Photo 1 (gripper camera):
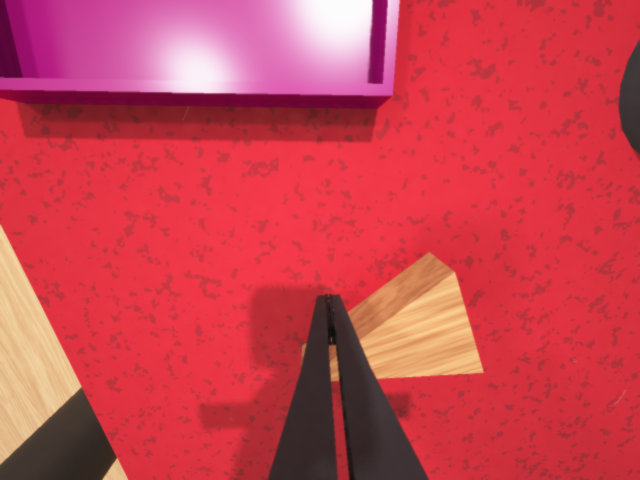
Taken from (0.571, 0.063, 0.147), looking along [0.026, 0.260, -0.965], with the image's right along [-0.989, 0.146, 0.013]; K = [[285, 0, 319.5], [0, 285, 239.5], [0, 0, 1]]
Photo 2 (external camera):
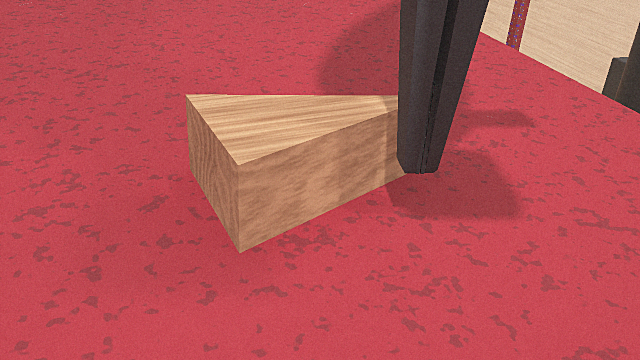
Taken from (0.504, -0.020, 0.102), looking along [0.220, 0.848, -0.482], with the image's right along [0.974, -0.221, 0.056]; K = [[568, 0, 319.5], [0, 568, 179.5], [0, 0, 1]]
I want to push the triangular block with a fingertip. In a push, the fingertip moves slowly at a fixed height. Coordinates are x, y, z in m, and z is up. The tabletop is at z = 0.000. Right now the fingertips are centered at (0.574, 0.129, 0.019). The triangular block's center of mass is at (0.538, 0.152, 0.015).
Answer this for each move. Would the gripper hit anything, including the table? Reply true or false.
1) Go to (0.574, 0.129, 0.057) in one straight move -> false
